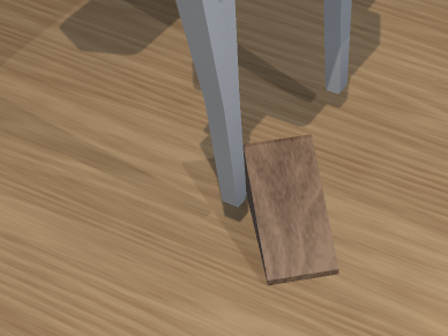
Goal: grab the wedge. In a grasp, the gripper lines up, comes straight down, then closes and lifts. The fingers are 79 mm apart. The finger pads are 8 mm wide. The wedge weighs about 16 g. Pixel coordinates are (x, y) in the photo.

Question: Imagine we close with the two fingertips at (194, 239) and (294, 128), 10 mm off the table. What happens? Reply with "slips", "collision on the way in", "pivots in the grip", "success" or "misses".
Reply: slips
